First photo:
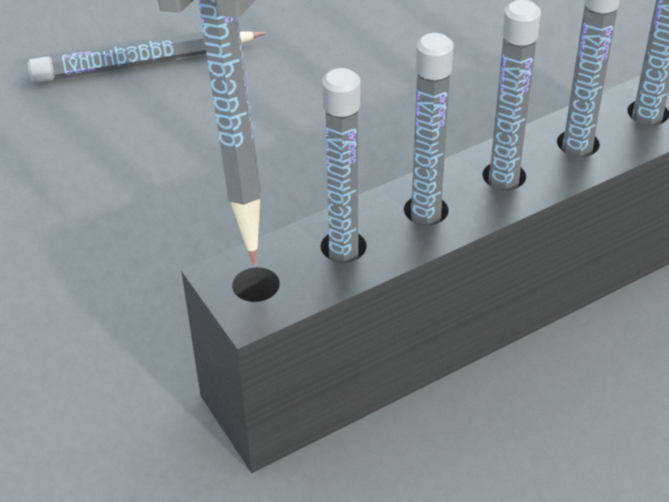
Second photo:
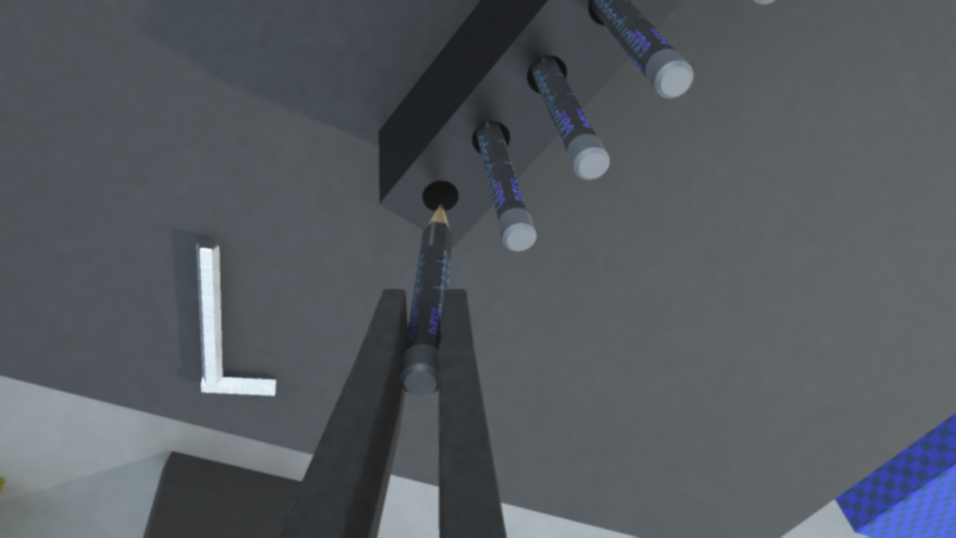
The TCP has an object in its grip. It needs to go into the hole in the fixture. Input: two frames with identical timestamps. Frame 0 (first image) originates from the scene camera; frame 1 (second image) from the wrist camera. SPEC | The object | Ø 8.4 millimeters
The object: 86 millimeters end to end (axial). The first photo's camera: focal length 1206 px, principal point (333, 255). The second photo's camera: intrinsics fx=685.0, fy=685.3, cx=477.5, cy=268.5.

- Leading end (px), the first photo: (254, 264)
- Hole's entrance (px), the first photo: (255, 284)
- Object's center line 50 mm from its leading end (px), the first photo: (228, 76)
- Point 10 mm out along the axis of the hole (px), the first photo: (253, 255)
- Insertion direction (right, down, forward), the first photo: [0.02, 0.70, 0.71]
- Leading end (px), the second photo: (440, 205)
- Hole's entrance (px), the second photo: (440, 196)
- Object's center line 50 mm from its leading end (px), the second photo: (431, 289)
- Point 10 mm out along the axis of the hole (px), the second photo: (442, 214)
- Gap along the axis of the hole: 6.1 mm
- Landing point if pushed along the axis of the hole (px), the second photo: (439, 194)
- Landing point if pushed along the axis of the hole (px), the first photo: (255, 282)
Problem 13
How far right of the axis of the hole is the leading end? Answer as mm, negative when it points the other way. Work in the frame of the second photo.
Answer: -0.2
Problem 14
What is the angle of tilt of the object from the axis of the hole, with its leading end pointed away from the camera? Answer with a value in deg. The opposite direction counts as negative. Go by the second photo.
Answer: +9
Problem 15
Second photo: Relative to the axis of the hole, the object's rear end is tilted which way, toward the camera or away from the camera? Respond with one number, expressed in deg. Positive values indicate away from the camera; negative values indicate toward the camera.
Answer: -9
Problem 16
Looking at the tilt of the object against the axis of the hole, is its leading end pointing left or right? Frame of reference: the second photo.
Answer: Right
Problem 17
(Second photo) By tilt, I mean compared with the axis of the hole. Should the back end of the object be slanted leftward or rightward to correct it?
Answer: It should be slanted rightward.
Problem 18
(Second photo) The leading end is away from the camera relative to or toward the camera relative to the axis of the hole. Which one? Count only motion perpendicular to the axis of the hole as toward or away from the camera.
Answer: Toward
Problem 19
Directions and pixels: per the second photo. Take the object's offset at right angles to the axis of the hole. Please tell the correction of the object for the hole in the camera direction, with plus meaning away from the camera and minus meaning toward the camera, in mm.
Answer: +0.7 mm
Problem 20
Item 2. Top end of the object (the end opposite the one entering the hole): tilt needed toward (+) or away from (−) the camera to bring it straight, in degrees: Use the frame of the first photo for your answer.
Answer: 11°
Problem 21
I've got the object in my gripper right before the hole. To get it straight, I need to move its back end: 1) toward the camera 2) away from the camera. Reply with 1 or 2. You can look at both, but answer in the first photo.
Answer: 1
